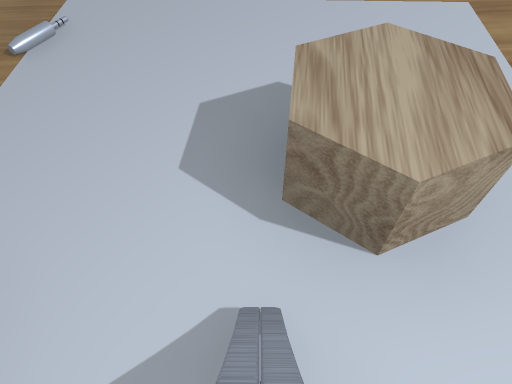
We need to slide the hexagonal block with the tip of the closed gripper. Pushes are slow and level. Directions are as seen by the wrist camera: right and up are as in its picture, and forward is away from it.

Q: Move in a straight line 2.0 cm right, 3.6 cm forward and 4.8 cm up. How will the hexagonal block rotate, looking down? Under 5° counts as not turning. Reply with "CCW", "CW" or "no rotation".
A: CW
